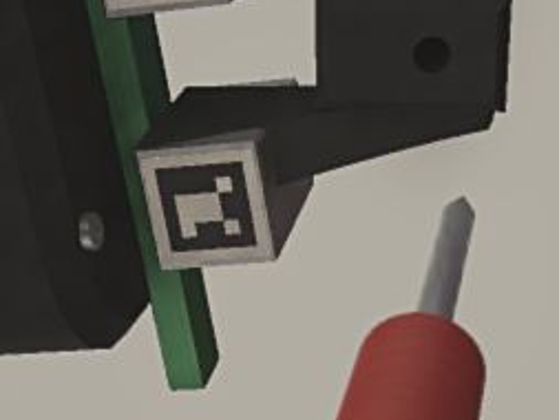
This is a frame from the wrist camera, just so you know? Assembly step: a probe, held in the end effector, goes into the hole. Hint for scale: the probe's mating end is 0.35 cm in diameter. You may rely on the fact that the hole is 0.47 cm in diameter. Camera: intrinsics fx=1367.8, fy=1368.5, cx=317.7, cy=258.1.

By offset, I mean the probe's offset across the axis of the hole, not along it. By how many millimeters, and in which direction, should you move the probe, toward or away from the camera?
10.1 mm toward the camera
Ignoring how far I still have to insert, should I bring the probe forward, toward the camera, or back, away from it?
I should bring it forward.
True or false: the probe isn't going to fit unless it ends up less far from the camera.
True
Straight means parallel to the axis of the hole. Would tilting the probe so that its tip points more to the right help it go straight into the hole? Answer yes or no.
no
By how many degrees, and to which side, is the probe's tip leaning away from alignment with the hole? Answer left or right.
6 degrees, right
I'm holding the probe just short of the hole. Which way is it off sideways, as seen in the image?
Right.
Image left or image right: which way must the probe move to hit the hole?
Image left
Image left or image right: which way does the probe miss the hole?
Image right
